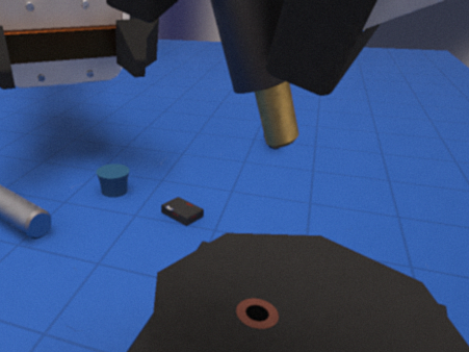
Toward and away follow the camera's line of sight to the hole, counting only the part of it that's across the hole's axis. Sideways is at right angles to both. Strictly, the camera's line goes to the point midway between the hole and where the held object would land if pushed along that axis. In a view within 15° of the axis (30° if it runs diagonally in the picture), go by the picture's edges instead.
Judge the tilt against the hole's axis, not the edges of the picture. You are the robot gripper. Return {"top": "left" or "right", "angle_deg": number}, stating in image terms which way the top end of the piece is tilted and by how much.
{"top": "left", "angle_deg": 21}
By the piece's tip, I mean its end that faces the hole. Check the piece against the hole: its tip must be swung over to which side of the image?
Left
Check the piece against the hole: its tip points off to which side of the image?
Right
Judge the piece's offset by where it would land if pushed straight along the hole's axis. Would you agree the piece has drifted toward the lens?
Yes
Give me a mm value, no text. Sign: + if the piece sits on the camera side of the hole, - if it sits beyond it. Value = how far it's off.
3.1
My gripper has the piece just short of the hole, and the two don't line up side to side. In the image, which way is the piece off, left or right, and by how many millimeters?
Left, 1.7 mm
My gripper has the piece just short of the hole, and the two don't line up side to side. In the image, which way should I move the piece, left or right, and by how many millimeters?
Right, 1.7 mm
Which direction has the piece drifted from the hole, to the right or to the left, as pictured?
It has drifted to the left.
